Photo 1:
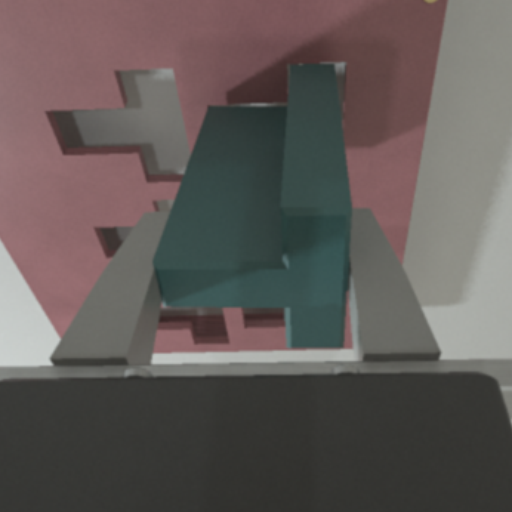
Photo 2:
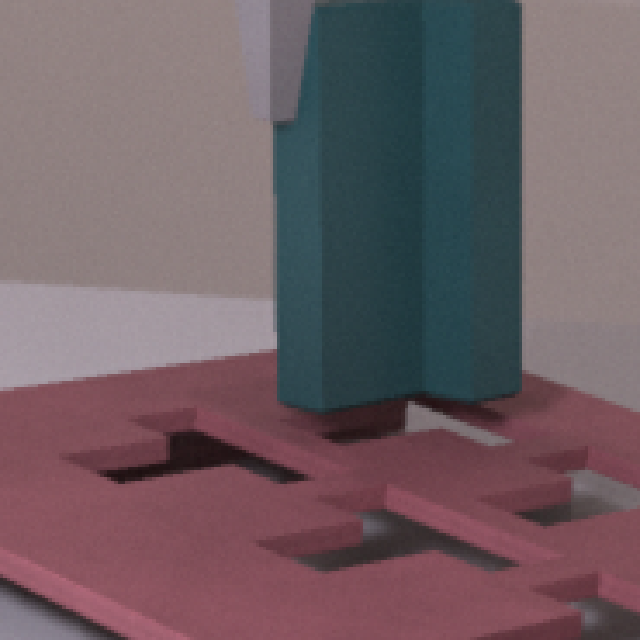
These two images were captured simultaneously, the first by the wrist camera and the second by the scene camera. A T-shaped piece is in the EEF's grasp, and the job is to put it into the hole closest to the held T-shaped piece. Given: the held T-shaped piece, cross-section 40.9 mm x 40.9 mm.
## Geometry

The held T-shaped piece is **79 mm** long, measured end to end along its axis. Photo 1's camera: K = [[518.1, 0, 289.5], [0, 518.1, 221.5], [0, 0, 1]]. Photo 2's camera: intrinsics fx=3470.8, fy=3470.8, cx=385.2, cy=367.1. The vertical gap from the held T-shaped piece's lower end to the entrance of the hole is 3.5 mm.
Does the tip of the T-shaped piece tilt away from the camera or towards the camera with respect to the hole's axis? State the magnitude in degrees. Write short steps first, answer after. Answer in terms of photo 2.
If it were straight, the T-shaped piece would be seen about 74° from end-on
It's seen about 78° from end-on
Its rear end leans 78 - 74 = 4° away from the camera, so its tip points towards the camera
Final answer: Towards, 4°
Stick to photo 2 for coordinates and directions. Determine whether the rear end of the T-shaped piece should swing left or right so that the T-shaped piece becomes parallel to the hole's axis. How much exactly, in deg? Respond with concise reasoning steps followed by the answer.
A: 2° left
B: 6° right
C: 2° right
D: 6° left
Tip at (376,396)
50 mm back along its center line: (374,147)
If it were straight, that would be at (400,152)
The difference has a component of 26.6 px left
At about 5.09 px/mm, that's 26.6 / 5.09 = 5.2 mm
Its rear end leans asin(5.2 / 50) = 6° that way, so its tip points right
Final answer: B
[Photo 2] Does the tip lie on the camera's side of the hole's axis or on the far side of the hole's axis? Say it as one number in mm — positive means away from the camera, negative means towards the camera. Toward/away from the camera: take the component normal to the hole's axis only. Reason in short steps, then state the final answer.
Photo 2: tip at (376,396), hole at (393,417)
Photo 1: tip at (271,123), hole at (277,126)
Let g be the gap along the axis, d the offset away from photo 2's camera, and s the offset to the right in photo 2
s ≈ -3.9 mm
In photo 2 it looks 3.8 mm out along the axis: 0.96 g + 0.28 d = 3.8
In photo 1 it looks -1.2 mm out along the axis: 0.55 g - 0.63 d + 0.54 s = -1.2
Solving: g = 3.5 mm, d = 1.6 mm
Final answer: 1.6
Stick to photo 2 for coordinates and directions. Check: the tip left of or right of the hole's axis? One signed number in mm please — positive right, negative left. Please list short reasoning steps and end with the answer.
Tip at (376,396), hole at (393,417)
Gap along the axis ≈ 3.5 mm
Pushed straight in, it lands at (374,413)
Its miss has a component of 19.4 px left
Scale that way ≈ 5.01 px/mm
Offset = 19.4 / 5.01 = 3.9 mm
Final answer: -3.9
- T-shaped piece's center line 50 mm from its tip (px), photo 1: (261,209)
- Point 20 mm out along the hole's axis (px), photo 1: (276,162)
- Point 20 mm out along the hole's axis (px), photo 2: (403,321)
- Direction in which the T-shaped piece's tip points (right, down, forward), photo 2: [0.01, 0.98, 0.19]
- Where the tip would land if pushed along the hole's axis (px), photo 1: (271,117)
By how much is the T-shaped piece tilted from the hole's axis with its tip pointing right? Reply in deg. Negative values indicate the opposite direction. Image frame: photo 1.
2
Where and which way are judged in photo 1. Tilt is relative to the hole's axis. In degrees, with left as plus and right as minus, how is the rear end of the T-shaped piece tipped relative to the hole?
+2°
